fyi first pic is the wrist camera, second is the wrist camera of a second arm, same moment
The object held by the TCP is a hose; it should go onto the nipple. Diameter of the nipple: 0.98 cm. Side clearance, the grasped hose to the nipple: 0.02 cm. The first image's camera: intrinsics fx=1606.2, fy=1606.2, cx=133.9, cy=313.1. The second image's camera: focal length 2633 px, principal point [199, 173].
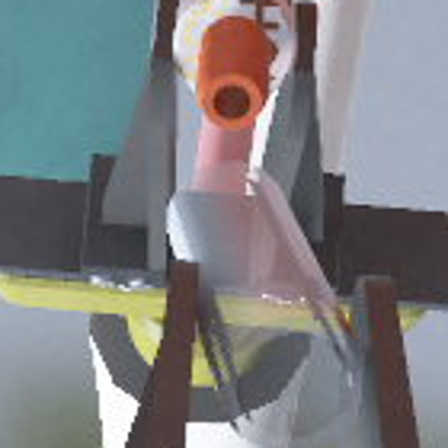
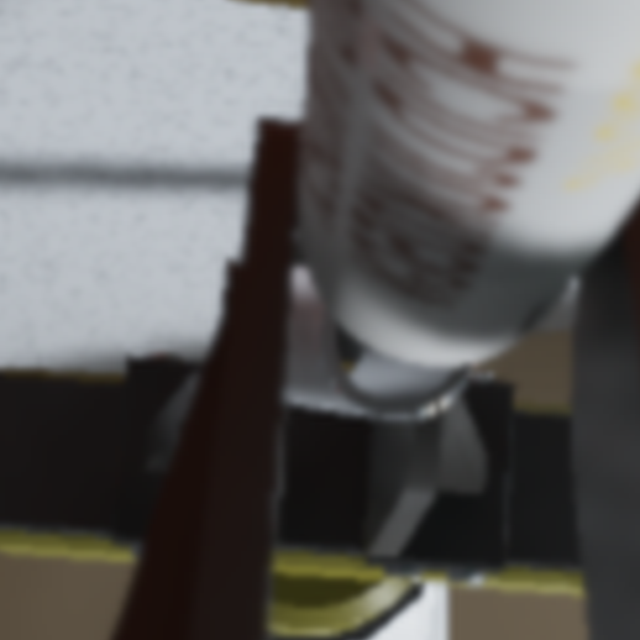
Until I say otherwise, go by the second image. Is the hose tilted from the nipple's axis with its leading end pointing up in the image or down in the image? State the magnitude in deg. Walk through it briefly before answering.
Leading end at [398, 335]
30 mm back along its center line: [334, 335]
If it were straight, that would be at [383, 378]
The difference has a component of 42.3 px up in the image
At about 10.94 px/mm, that's 42.3 / 10.94 = 3.9 mm
Its back end leans asin(3.9 / 30) = 7° that way, so its leading end points down in the image
Answer: down, 7 degrees

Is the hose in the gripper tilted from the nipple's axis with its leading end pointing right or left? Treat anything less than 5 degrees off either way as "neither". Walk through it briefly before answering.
Leading end at [398, 335]
30 mm back along its center line: [334, 335]
If it were straight, that would be at [383, 378]
The difference has a component of 48.3 px left
At about 11.0 px/mm, that's 48.3 / 11.0 = 4.4 mm
Its back end leans asin(4.4 / 30) = 8° that way, so its leading end points right
Answer: right
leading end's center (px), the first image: [226, 217]
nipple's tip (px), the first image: [232, 102]
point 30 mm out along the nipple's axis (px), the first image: [226, 207]
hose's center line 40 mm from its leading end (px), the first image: [290, 376]
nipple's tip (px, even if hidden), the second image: [421, 272]
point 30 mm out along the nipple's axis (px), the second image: [401, 331]
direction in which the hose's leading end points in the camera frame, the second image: [0.12, -0.06, -0.99]
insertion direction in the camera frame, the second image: [-0.03, -0.19, -0.98]
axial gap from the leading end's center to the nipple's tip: 32.3 mm
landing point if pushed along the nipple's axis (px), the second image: [420, 273]
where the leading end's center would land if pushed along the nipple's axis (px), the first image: [232, 102]

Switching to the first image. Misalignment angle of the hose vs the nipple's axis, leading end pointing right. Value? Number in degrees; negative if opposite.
-9

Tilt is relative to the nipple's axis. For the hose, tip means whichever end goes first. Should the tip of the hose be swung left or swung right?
It should be swung right.
